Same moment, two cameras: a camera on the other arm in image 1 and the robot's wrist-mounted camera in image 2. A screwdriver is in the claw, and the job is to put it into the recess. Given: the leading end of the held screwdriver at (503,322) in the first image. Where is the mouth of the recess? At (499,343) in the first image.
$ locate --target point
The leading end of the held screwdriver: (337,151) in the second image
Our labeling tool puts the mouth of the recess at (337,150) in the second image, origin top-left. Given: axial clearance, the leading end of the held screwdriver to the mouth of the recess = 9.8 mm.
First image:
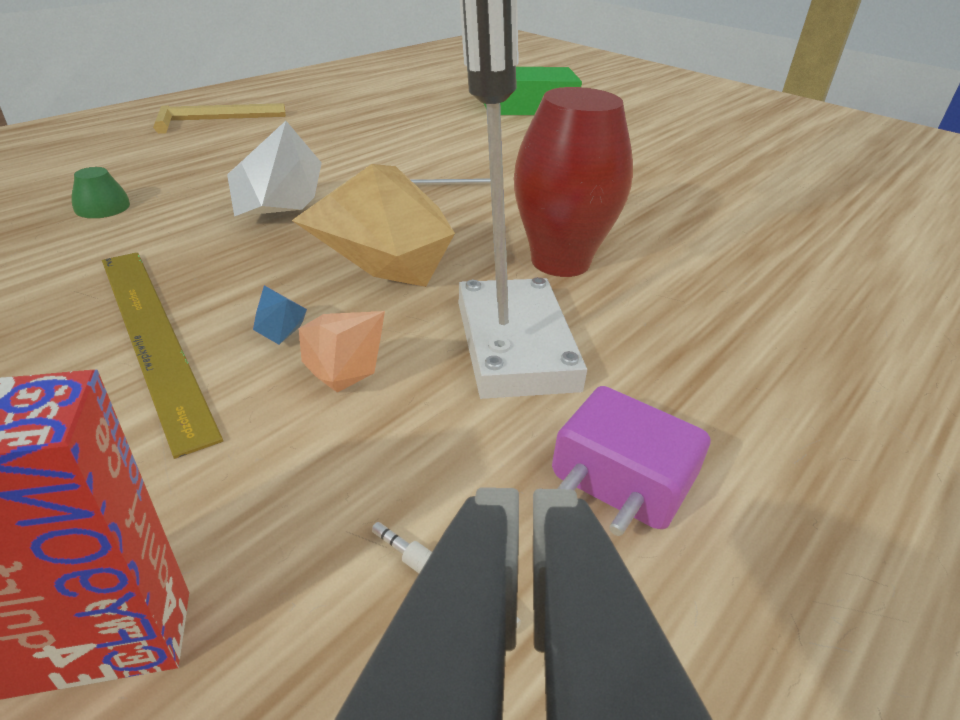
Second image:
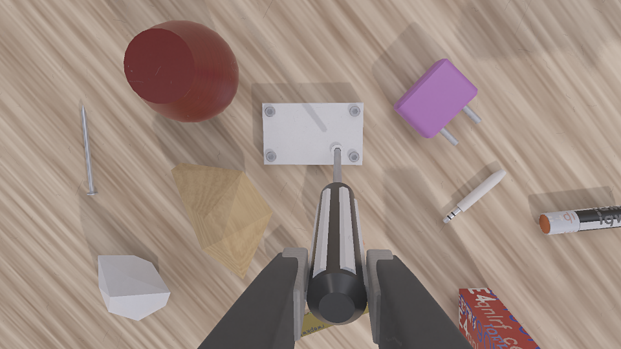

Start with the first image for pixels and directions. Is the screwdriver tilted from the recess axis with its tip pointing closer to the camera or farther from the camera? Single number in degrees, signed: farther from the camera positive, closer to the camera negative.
1
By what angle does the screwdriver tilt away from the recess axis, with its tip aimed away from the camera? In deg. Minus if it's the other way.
1
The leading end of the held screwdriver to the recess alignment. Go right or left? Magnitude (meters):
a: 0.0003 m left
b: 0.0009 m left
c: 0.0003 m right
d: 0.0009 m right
b
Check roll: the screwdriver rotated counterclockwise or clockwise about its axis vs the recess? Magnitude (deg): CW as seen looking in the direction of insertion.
Unclear from this view: probably between 29 degrees clockwise and 7 degrees counterclockwise. I'd look again from closer, or from another side.
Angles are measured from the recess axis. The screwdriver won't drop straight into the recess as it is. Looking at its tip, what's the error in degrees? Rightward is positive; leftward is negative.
+6°
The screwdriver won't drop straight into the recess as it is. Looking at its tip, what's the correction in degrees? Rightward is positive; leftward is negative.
-6°
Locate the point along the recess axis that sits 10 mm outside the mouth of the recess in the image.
(501,322)
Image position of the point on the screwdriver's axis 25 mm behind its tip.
(500,265)
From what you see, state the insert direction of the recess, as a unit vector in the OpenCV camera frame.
[-0.05, 0.78, 0.62]
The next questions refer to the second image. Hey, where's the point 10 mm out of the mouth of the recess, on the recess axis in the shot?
(337,152)
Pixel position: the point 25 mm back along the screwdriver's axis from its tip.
(337,161)
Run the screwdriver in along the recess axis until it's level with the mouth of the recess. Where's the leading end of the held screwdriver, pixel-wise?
(337,149)
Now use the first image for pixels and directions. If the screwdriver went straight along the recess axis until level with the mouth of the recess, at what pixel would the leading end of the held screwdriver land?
(501,343)
